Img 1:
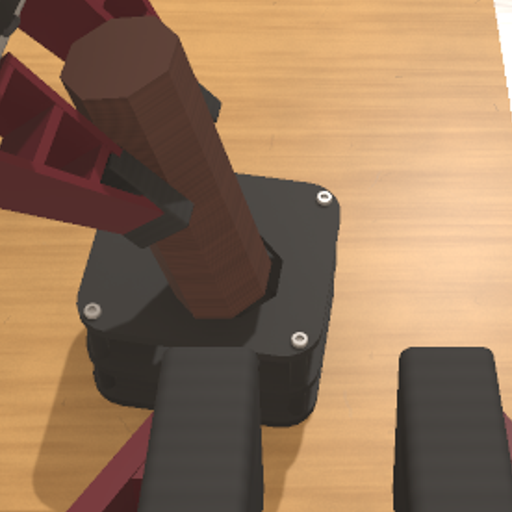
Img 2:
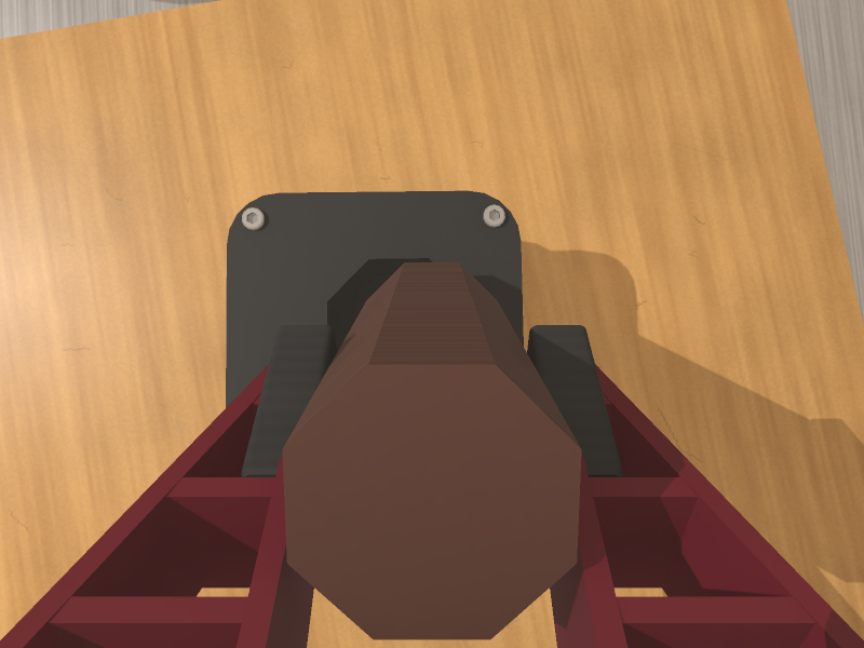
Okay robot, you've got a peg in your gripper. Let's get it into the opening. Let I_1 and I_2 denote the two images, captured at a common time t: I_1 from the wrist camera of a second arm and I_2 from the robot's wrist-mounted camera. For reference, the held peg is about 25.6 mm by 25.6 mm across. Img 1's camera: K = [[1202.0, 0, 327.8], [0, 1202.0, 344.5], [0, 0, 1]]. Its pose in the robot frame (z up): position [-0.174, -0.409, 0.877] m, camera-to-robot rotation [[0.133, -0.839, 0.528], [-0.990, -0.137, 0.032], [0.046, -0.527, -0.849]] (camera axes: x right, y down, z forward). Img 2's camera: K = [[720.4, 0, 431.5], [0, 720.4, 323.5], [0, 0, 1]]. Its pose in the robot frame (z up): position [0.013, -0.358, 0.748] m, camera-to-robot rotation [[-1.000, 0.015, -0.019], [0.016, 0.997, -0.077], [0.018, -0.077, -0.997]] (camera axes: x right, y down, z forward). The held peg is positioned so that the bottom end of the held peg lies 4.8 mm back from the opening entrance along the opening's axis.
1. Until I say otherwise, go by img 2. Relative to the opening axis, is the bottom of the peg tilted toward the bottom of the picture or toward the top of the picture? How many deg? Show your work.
Bottom at x=431, y=327
50 mm back along its center line: x=431, y=403
If it were straight, that would be at x=439, y=299
The difference has a component of 103.1 px toward the bottom of the picture
At about 7.81 px/mm, that's 103.1 / 7.81 = 13.2 mm
Its tail end leans asin(13.2 / 50) = 15° that way, so its bottom points toward the top of the picture
=> 15° up

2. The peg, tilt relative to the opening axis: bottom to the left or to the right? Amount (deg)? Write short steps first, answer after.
Bottom at x=431, y=327
50 mm back along its center line: x=431, y=403
If it were straight, that would be at x=439, y=299
The difference has a component of 6.7 px to the left
At about 7.8 px/mm, that's 6.7 / 7.8 = 0.9 mm
Its tail end leans asin(0.9 / 50) = 1° that way, so its bottom points to the right
=> 1° right

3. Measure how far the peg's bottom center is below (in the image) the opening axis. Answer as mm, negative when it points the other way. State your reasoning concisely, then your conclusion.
Bottom at x=431, y=327, opening at x=400, y=330
Gap along the axis ≈ 4.8 mm
Pushed straight in, it lands at x=431, y=329
Its miss has a component of 1.2 px toward the top of the picture
Scale that way ≈ 4.91 px/mm
Offset = 1.2 / 4.91 = 0.2 mm
=> -0.2

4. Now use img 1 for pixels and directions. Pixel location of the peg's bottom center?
x=223, y=279

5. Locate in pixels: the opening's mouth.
x=227, y=270

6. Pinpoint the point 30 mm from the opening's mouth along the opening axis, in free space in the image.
x=224, y=203

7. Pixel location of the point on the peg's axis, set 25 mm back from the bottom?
x=195, y=220

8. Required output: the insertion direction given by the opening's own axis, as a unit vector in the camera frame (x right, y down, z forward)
[-0.05, 0.53, 0.85]

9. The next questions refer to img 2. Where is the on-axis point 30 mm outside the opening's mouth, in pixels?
x=395, y=317

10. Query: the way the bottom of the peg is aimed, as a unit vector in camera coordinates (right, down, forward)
[0.00, -0.19, 0.98]

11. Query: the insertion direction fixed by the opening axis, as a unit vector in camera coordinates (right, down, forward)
[-0.02, 0.08, 1.00]

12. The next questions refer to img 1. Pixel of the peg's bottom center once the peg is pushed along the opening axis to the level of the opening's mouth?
x=223, y=289

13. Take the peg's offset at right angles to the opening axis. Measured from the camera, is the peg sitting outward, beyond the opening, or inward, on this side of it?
Inward

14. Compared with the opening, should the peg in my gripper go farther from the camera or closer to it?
It should go farther from the camera.

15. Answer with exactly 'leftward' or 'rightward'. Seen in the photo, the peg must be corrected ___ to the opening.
rightward
